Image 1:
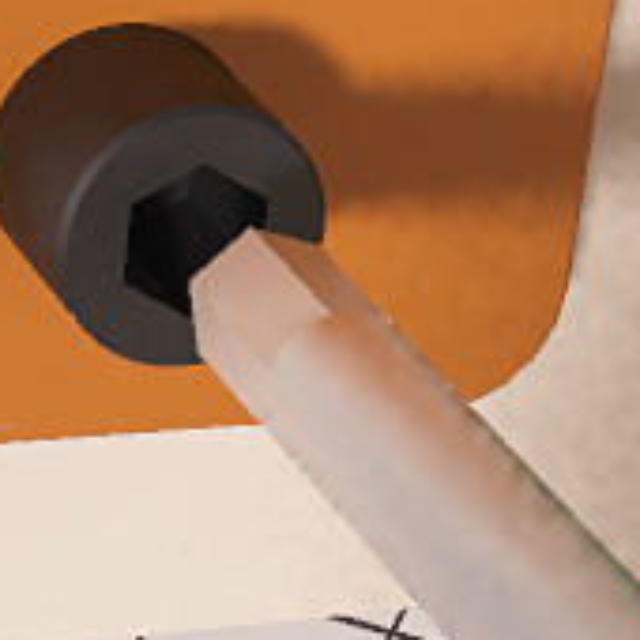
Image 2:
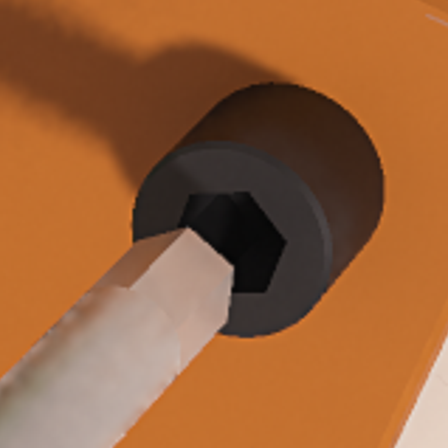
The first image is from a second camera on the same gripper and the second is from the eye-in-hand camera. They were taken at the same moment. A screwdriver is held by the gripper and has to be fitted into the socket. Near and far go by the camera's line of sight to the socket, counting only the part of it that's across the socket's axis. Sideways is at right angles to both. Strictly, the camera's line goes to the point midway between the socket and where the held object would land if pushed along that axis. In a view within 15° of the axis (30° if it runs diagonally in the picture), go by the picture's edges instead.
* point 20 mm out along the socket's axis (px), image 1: (357, 424)
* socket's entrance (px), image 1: (196, 241)
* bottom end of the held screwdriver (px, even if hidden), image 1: (255, 294)
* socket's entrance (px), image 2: (228, 243)
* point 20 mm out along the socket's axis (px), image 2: (107, 375)
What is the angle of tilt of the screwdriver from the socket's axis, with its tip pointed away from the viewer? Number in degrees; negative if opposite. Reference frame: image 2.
0
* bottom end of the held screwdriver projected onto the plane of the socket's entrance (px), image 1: (207, 241)
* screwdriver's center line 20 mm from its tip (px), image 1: (428, 485)
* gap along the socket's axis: 6 mm
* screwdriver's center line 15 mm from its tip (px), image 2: (90, 378)
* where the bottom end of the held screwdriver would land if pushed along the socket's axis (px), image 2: (220, 239)
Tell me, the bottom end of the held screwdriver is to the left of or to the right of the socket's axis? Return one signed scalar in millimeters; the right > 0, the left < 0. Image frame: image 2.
-1
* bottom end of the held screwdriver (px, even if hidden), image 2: (184, 278)
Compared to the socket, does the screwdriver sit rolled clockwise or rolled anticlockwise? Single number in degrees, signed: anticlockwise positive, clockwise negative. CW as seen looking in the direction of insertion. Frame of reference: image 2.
13
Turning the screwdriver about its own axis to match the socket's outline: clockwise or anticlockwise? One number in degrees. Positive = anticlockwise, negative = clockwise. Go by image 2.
-13
